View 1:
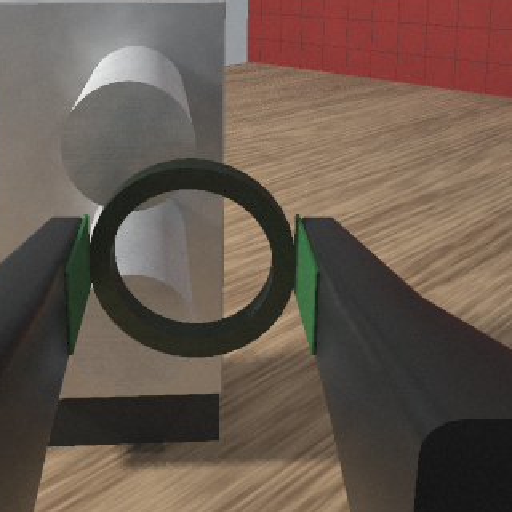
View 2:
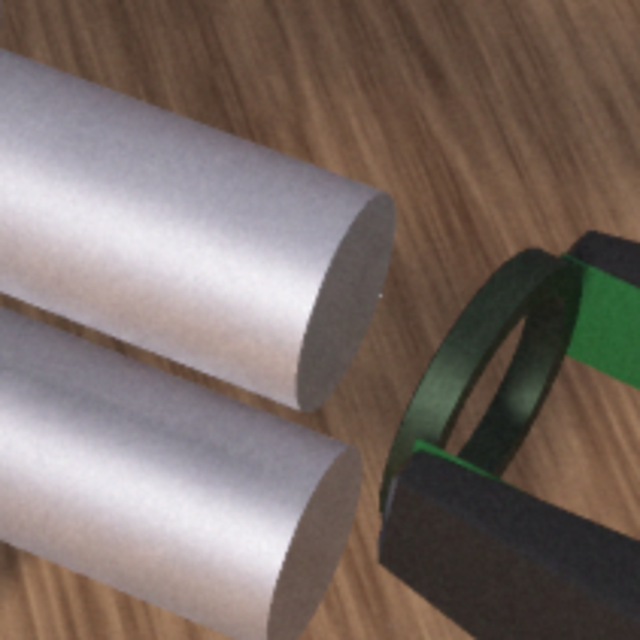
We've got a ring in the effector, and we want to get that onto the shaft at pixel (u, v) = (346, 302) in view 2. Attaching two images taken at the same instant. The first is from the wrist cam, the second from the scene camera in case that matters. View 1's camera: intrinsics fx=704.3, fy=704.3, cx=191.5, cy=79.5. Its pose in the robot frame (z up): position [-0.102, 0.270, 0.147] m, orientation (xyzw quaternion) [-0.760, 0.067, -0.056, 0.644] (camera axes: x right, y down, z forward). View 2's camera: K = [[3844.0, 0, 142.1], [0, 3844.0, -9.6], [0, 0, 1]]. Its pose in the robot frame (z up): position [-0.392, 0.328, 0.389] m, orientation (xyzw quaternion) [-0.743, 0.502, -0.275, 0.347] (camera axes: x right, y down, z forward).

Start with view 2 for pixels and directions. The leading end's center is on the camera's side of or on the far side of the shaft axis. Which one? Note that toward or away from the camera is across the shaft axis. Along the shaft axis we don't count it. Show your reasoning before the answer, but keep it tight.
View 2: leading end at [463, 387], shaft at [346, 302]
View 1: leading end at [192, 252], shaft at [128, 147]
Let g be the gap along the axis, d the offset away from view 2's camera, and s the offset downward in view 2
s ≈ 4.0 mm
In view 2 it looks 15.4 mm out along the axis: 0.97 g + 0.26 d = 15.4
In view 1 it looks 13.8 mm across the axis (right is positive): 0.82 d - 0.57 s = 13.8
Solving: g = 10.6 mm, d = 19.6 mm
So: far side

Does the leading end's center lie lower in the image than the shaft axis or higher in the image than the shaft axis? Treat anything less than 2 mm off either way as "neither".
lower

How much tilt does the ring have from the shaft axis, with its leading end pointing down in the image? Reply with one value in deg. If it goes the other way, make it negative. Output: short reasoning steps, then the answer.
Leading end at [463, 387]
10 mm back along its center line: [541, 430]
If it were straight, that would be at [546, 419]
The difference has a component of 12.2 px down in the image
At about 9.12 px/mm, that's 12.2 / 9.12 = 1.3 mm
Its back end leans asin(1.3 / 10) = 7° that way, so its leading end points up in the image
So: -7

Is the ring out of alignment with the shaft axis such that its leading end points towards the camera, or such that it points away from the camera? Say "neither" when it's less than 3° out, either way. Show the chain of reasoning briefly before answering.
If it were straight, the ring would be seen about 77° from end-on
It's seen about 75° from end-on
Its back end leans 77 - 75 = 2° towards the camera, so its leading end points away from the camera
So: neither

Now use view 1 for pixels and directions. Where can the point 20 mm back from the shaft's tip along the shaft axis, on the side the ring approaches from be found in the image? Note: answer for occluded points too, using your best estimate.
[124, 179]

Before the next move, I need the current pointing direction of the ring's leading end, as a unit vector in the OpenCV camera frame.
[0.07, -0.23, 0.97]

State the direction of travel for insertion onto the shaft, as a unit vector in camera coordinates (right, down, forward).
[-0.05, -0.16, 0.99]

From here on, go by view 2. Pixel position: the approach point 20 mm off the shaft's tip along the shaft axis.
[518, 368]

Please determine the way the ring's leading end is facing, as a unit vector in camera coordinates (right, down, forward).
[-0.82, -0.44, 0.37]

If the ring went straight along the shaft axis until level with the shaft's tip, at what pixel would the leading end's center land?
[375, 353]

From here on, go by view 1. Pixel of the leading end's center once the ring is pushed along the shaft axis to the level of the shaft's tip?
[189, 230]

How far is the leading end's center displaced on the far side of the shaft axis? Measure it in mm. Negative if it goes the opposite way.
16.6
